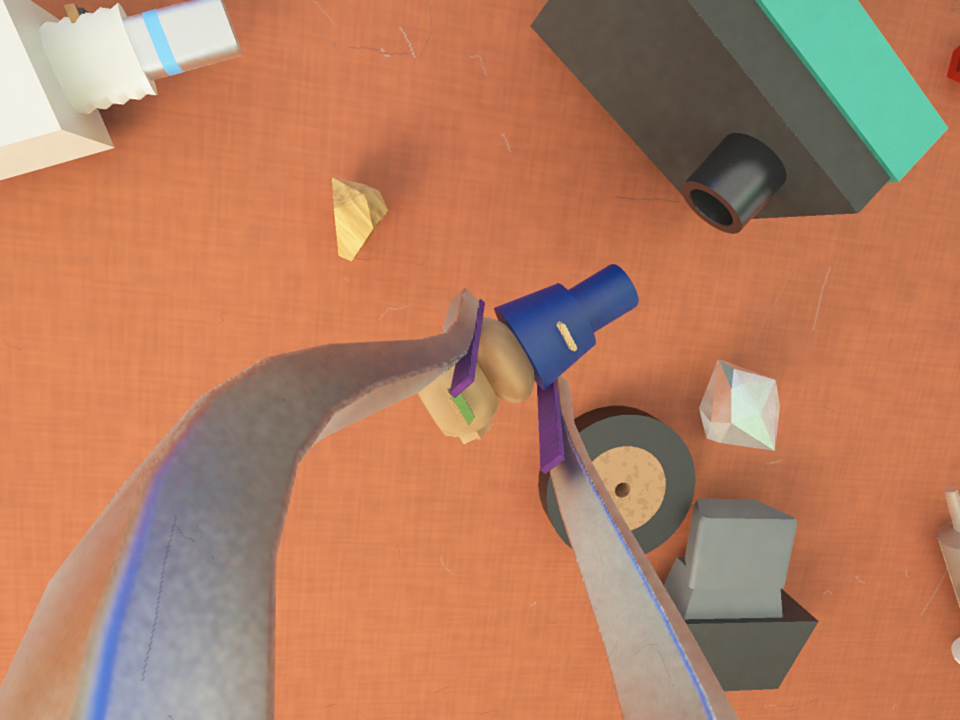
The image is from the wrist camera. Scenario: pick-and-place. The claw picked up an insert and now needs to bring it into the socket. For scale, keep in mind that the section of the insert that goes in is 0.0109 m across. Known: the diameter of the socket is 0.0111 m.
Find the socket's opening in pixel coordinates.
[710, 208]

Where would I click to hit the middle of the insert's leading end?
[624, 284]

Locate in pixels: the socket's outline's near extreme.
[718, 200]

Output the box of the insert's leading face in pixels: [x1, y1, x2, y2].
[611, 263, 638, 305]

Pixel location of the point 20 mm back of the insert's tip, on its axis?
[546, 332]

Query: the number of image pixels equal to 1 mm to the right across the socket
4.7

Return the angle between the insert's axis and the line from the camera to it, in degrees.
72

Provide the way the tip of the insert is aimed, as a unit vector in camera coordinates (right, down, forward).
[0.85, -0.52, 0.05]

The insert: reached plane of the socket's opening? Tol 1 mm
No

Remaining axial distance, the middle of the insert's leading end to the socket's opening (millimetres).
24.8 mm

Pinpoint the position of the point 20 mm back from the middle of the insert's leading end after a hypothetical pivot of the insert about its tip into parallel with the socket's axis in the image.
[562, 353]

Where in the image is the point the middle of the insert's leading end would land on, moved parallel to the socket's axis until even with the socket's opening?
[702, 198]

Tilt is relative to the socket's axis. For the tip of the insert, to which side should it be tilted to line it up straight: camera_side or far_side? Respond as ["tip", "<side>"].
["tip", "camera_side"]

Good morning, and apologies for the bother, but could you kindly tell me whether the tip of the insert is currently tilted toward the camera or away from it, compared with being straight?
Away

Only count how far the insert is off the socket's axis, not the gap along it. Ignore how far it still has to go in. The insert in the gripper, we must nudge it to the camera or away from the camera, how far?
Away from the camera, 1.2 mm.

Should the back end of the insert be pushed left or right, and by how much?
Right, 16°
